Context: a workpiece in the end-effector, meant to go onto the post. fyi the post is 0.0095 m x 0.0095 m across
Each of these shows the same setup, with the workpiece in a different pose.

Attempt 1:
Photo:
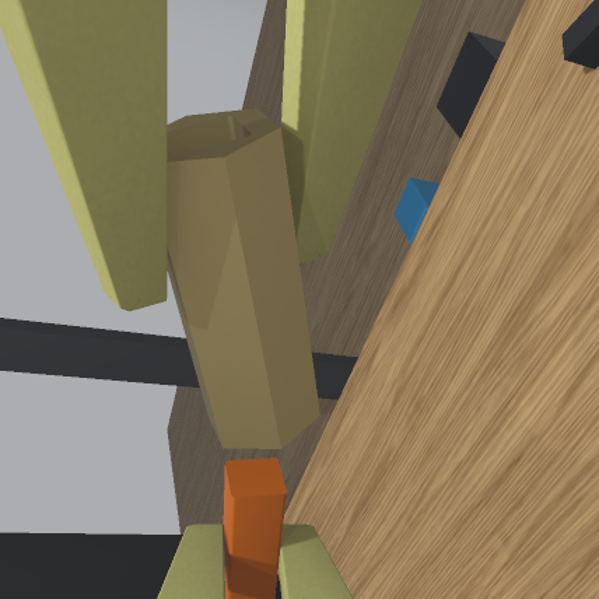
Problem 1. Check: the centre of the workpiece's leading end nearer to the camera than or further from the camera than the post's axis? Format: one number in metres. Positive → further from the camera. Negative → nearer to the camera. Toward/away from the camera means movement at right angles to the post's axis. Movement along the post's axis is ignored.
0.0042
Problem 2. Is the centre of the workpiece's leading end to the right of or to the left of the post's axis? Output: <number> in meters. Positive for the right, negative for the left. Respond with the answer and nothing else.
0.0006
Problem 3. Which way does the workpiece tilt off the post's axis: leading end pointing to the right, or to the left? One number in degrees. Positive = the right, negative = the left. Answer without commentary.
12.8
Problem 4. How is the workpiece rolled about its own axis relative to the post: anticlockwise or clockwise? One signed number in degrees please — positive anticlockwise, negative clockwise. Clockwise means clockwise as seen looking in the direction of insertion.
7.9
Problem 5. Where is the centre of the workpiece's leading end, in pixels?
[263, 416]
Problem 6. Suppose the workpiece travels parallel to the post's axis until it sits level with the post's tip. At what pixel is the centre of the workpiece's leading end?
[259, 461]

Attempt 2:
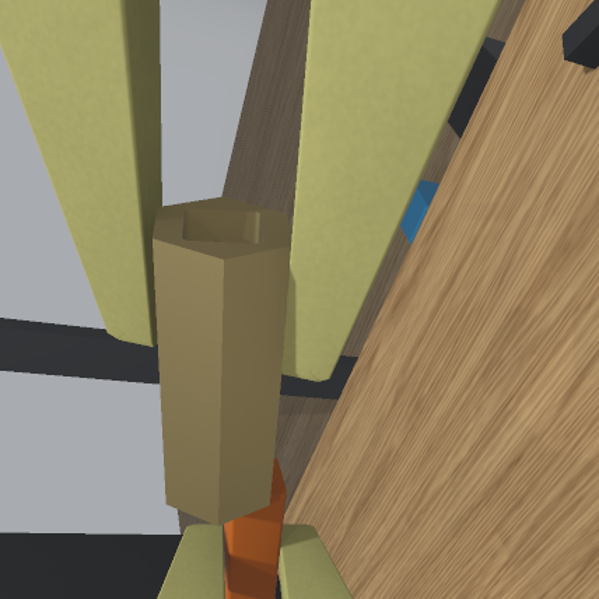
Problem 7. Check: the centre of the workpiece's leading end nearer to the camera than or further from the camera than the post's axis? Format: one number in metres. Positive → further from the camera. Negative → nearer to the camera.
-0.0029
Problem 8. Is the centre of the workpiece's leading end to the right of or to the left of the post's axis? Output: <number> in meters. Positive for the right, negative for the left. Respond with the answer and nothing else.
-0.0063
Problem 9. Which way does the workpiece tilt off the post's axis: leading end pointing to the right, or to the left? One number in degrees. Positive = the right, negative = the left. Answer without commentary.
0.0
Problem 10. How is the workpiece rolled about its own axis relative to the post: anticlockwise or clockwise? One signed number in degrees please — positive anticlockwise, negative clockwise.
-6.9
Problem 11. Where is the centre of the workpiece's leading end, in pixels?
[218, 486]
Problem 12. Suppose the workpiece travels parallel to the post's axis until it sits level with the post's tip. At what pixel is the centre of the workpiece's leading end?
[218, 486]

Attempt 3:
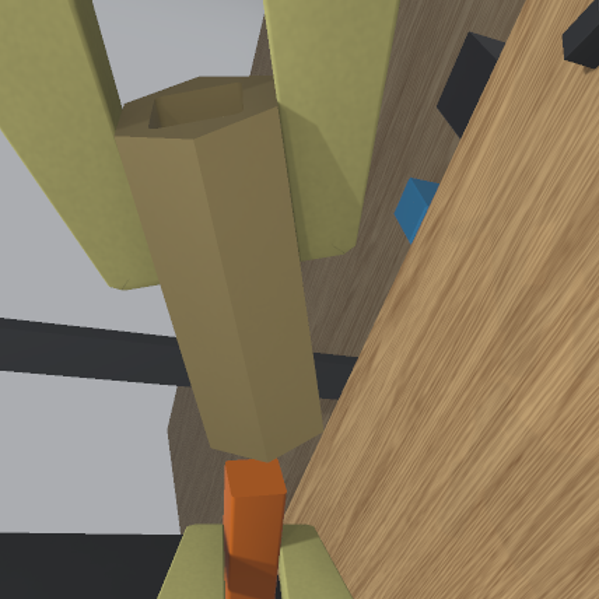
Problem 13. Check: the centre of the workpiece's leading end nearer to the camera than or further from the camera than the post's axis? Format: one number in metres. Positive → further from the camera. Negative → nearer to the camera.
-0.0047
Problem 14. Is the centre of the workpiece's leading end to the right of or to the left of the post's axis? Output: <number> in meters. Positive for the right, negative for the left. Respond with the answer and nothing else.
0.0011
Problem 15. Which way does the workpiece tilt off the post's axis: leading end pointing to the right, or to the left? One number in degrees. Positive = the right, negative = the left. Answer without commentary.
12.9
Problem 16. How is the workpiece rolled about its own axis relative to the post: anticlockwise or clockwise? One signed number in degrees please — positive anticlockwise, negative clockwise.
-8.1
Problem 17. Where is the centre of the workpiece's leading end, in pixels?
[266, 419]
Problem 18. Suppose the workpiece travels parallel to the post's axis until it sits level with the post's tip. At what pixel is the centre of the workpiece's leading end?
[260, 495]

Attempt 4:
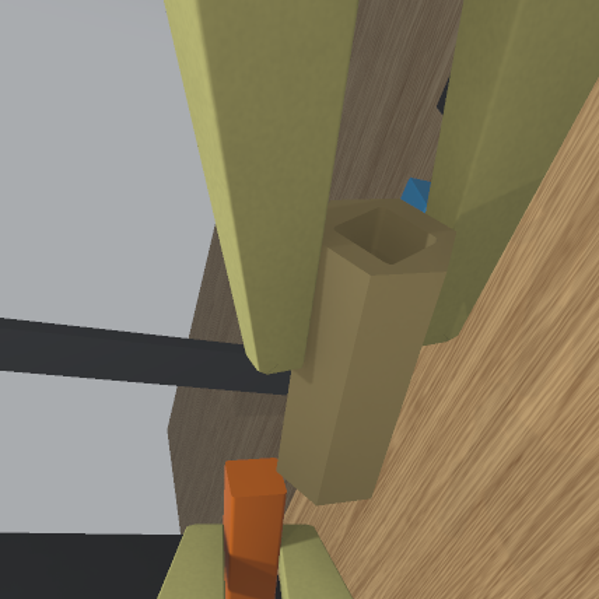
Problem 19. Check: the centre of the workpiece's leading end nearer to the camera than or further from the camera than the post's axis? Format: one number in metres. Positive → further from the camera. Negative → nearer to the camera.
0.0037
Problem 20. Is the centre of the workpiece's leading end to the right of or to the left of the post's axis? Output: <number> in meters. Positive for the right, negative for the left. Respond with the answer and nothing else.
0.0126
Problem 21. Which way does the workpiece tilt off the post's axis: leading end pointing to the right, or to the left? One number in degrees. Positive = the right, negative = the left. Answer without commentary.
-2.4
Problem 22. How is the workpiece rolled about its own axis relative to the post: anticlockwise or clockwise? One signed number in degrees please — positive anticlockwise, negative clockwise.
33.7
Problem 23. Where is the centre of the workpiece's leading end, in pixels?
[329, 465]
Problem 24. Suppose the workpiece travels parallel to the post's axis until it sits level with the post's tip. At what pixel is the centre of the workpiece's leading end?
[328, 471]

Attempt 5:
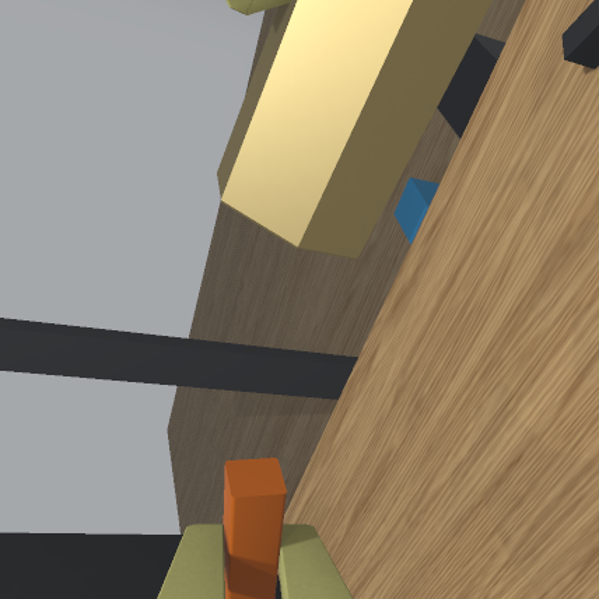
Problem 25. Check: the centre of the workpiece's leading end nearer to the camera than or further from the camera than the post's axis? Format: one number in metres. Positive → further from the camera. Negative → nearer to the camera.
-0.0085
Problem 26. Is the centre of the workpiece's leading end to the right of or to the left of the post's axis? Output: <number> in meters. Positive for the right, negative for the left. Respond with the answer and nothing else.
0.0015
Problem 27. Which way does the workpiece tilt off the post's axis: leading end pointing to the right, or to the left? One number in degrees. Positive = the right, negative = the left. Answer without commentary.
-20.0
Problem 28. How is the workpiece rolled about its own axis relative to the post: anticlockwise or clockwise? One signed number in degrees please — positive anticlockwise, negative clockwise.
-4.8
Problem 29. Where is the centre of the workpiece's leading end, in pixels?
[285, 217]
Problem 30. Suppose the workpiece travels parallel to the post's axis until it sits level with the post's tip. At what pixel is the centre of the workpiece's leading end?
[261, 511]

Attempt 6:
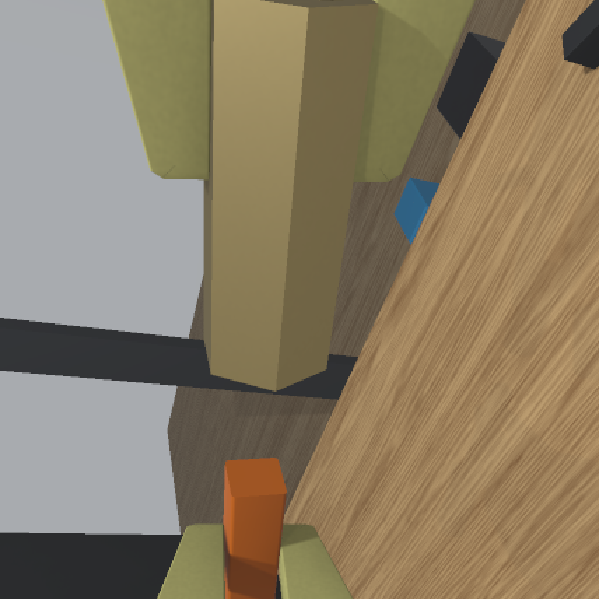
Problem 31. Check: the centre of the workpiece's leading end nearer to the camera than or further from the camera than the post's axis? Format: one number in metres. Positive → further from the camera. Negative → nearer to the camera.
0.0000
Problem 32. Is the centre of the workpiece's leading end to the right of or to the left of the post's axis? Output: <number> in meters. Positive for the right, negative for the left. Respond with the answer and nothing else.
0.0000
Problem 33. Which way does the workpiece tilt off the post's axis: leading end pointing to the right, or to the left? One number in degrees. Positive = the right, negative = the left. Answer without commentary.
0.0
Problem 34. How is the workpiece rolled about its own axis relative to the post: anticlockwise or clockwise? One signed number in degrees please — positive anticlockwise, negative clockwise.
0.0
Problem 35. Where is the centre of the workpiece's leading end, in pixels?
[263, 355]
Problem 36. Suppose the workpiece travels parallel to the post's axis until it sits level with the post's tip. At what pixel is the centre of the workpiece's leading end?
[255, 476]

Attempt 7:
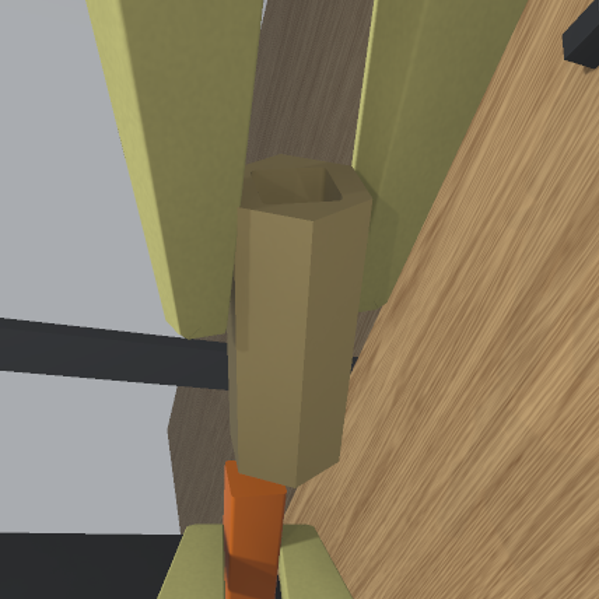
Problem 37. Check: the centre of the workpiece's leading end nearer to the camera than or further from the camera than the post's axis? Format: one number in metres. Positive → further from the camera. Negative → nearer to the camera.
0.0019
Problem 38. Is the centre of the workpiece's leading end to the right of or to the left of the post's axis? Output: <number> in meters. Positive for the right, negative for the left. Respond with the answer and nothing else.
0.0044
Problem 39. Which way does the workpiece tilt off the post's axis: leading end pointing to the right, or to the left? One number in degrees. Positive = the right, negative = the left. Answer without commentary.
2.5
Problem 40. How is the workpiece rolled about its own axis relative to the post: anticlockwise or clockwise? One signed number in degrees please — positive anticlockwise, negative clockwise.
0.5
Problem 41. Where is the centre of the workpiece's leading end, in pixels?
[283, 448]
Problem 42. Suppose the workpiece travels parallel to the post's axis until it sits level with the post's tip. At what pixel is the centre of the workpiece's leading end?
[281, 471]

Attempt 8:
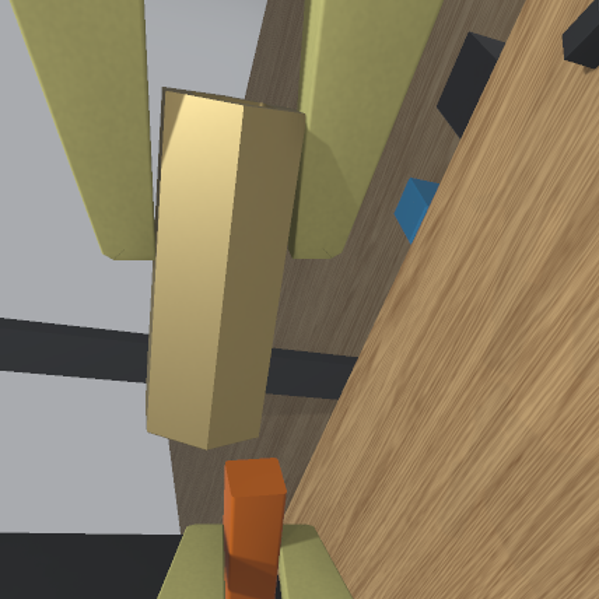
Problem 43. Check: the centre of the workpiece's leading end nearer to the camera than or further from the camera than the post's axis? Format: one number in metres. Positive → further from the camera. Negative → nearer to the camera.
-0.0020
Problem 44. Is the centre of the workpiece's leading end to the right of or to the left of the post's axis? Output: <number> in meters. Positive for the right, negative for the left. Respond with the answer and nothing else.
-0.0093
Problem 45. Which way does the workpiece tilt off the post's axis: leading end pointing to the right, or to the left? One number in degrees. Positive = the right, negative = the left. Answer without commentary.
-4.7
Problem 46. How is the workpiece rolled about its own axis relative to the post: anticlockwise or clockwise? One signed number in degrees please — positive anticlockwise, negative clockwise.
-1.3
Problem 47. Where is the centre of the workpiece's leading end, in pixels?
[200, 421]
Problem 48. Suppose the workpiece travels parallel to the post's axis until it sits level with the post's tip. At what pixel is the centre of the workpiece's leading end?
[200, 482]
